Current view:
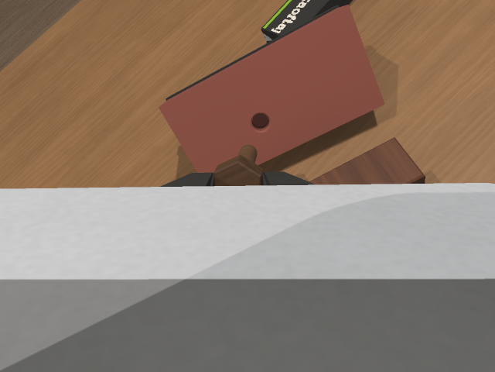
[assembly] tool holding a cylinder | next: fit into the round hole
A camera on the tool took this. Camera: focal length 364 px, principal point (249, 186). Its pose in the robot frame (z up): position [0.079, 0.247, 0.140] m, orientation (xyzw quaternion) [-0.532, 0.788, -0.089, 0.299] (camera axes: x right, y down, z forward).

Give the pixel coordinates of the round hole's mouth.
(260, 122)

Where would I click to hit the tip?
(248, 152)

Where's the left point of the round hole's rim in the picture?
(252, 122)

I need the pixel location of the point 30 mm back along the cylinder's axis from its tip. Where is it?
(238, 183)

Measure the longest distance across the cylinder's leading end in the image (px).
18 px

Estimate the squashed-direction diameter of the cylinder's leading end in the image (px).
16 px

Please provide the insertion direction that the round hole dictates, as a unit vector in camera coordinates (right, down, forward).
[0.00, -0.38, 0.92]

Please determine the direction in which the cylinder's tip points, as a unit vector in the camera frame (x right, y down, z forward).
[0.11, -0.40, 0.91]

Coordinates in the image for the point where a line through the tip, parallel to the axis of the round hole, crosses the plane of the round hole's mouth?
(248, 139)

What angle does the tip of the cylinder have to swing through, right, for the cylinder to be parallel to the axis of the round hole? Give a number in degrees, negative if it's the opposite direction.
-6

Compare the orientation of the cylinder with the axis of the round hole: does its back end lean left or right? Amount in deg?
left, 6°

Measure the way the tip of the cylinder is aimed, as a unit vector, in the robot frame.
[0.80, -0.10, -0.59]

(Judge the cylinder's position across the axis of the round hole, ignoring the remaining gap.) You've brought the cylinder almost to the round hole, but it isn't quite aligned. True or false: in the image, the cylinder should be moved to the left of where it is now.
False

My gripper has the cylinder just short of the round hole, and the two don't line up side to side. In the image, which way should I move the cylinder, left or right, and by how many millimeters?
Right, 5.1 mm

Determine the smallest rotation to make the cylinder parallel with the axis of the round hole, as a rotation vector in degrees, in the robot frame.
[3, -1, 5]

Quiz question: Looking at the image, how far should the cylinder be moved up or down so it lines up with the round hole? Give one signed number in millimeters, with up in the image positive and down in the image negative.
+7.5 mm

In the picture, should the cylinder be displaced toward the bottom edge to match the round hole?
No
